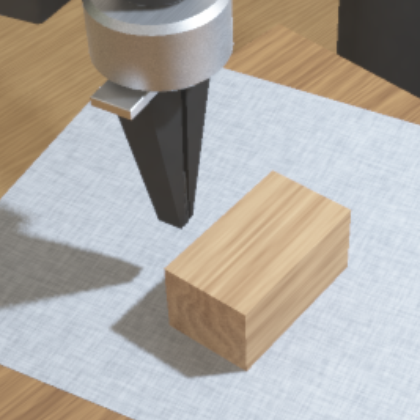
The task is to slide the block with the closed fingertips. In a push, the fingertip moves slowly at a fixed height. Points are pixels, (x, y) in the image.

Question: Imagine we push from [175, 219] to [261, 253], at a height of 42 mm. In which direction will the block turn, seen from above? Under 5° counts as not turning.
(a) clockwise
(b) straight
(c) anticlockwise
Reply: c
